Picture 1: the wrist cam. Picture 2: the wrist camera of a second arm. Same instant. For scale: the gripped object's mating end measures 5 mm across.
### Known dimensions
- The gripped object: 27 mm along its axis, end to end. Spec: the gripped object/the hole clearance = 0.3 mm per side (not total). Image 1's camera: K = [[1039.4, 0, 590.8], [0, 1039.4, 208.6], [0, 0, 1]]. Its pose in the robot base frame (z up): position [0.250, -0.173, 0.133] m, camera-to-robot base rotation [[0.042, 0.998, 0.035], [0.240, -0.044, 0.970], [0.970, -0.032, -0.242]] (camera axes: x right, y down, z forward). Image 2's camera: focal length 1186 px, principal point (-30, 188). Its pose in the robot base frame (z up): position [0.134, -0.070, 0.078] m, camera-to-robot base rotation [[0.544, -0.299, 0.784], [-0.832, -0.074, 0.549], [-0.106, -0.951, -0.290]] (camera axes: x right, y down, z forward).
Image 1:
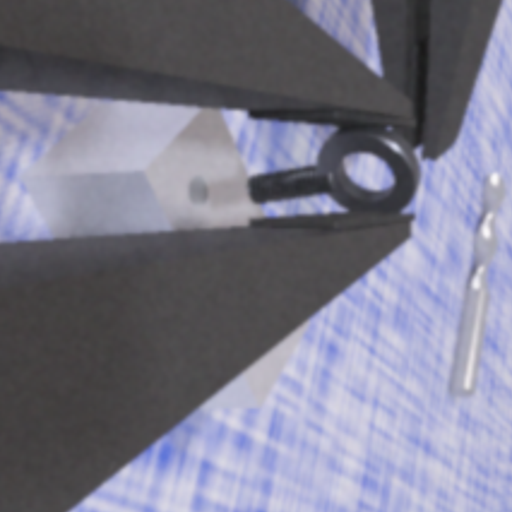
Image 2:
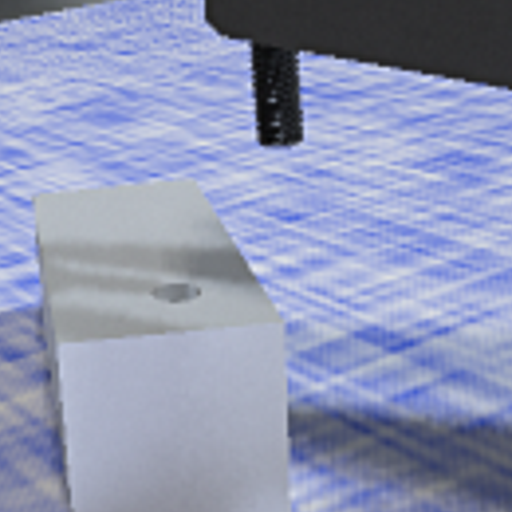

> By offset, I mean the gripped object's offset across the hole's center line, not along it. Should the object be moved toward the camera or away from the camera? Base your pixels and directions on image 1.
away from the camera

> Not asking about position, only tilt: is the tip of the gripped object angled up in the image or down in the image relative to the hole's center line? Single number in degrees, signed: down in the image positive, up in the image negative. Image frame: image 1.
+6

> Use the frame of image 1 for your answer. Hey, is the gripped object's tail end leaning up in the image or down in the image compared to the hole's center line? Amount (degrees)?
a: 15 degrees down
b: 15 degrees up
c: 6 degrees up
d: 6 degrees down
c

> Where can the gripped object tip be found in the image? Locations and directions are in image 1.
(255, 189)

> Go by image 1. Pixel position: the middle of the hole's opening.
(198, 191)

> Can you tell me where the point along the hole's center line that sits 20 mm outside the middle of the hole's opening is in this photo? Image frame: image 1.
(302, 187)

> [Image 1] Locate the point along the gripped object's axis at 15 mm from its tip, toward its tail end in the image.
(341, 176)

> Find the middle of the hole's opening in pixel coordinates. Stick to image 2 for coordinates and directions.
(176, 292)

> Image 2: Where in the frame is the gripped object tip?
(280, 140)

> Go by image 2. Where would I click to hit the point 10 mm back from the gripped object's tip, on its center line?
(273, 49)

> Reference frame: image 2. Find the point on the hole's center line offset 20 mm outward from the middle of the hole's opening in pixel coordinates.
(166, 125)

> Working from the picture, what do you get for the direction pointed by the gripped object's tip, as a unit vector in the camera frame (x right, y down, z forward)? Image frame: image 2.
[0.16, 0.92, 0.37]

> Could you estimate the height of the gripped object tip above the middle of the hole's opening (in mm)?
19.0

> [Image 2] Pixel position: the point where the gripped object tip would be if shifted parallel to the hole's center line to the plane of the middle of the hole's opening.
(285, 307)

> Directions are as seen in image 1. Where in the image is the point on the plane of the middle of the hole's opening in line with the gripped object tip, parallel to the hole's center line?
(149, 194)
